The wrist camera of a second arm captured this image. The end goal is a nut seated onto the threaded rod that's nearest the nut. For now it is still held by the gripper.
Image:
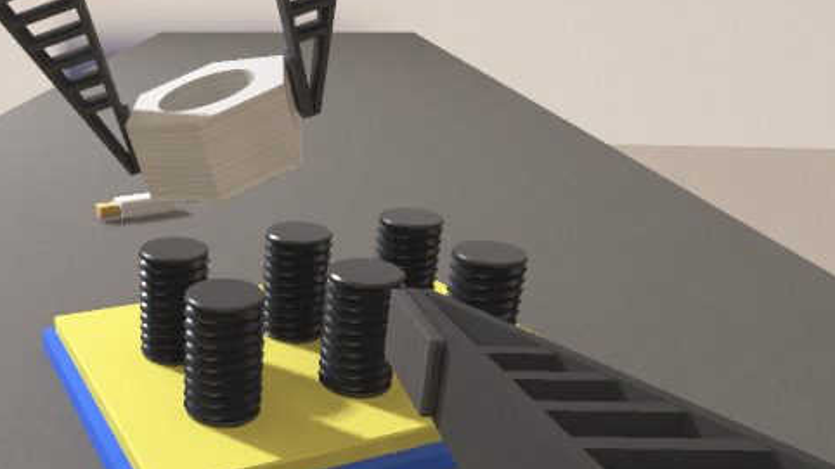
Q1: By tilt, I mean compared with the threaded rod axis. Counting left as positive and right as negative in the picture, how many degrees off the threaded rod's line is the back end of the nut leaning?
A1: 17°
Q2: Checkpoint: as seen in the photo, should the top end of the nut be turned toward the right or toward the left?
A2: right
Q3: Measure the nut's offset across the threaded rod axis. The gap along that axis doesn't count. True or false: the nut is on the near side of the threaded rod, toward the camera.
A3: True
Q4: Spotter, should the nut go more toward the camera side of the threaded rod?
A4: No
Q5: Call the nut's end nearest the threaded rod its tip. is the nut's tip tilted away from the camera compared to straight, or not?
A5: yes
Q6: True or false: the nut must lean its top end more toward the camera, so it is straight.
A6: False
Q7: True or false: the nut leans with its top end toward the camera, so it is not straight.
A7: True
